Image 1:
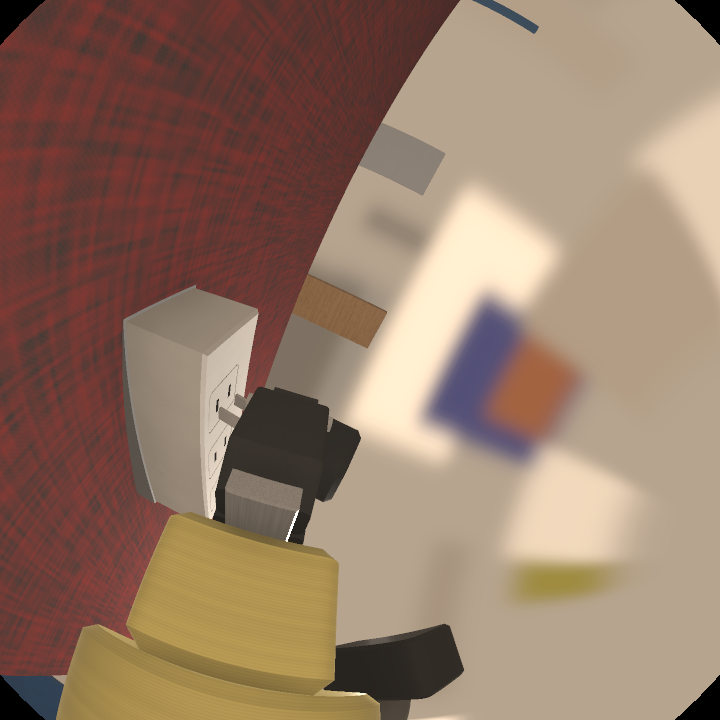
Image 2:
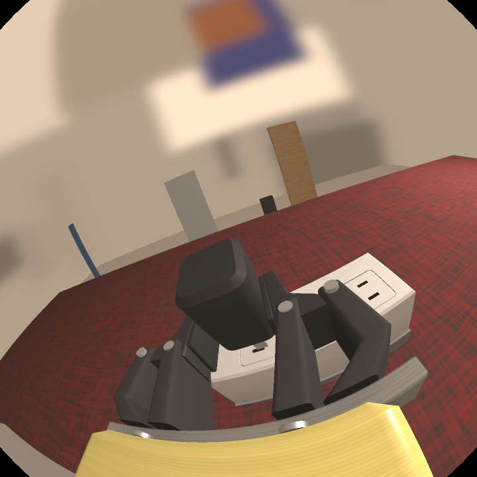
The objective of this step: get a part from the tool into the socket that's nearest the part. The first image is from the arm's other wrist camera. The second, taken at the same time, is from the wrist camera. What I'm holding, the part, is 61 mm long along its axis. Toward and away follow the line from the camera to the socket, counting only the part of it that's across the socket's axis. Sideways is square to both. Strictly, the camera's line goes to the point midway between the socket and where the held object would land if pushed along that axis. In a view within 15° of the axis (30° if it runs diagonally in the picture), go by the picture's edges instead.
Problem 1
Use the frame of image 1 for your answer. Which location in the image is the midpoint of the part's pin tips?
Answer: (227,405)

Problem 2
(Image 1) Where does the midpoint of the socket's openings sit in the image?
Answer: (223,397)

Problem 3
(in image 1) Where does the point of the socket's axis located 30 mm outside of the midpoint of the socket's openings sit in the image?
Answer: (283,420)

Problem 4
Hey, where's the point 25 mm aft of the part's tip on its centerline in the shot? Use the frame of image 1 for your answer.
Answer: (272,431)

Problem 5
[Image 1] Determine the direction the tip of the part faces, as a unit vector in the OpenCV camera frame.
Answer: [-0.90, -0.42, 0.09]

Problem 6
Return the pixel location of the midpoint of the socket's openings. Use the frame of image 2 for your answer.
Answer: (257,341)

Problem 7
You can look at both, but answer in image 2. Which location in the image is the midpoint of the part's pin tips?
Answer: (260,337)

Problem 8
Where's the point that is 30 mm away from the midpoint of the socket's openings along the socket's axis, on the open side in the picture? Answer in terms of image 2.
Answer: (233,308)

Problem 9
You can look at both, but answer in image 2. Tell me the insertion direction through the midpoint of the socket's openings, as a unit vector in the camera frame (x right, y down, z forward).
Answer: [0.44, 0.83, 0.34]

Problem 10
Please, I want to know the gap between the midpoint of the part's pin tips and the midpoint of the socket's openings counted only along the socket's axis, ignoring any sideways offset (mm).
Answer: 2.4 mm

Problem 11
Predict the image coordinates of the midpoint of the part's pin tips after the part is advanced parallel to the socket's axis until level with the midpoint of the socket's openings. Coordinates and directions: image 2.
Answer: (262,339)

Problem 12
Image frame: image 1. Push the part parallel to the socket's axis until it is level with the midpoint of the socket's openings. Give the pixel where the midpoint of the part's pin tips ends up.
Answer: (222,403)

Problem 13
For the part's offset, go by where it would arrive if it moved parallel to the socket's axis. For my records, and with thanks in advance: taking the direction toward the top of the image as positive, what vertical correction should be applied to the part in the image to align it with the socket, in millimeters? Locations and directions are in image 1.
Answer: +2.5 mm

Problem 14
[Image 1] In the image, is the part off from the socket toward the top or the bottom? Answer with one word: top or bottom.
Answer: bottom

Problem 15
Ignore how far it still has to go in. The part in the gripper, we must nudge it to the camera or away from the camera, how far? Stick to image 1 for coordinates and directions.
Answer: To the camera, 1.9 mm.

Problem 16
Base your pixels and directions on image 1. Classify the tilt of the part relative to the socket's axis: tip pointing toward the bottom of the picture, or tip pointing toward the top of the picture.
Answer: Up

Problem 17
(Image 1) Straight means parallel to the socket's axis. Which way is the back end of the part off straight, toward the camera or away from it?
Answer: Toward the camera, by 8°.

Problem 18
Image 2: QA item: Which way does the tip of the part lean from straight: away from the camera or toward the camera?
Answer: The tip leans 11° away from the camera.
